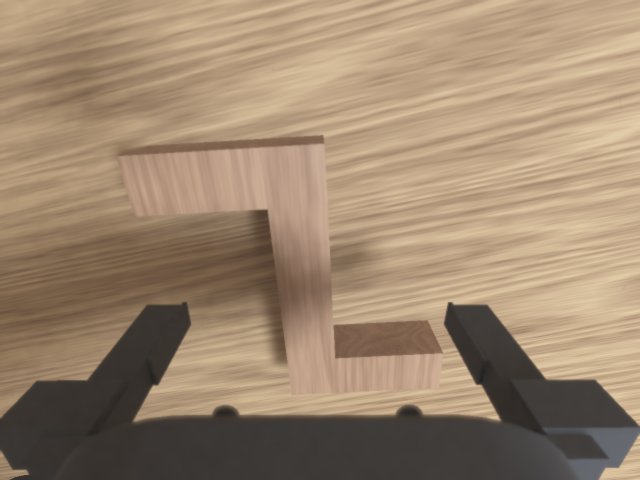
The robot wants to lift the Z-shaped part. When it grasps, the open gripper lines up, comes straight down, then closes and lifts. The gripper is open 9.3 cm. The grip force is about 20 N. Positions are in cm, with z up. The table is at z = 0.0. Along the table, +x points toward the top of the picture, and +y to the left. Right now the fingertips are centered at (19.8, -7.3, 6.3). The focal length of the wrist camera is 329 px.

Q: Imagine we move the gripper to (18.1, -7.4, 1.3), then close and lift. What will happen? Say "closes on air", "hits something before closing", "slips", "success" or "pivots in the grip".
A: success

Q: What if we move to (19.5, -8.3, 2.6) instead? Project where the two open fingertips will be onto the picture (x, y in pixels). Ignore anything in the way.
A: (240, 267) and (438, 267)

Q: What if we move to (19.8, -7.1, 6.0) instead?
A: (189, 307) and (439, 307)

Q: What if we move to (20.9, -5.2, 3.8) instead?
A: (157, 253) and (378, 253)
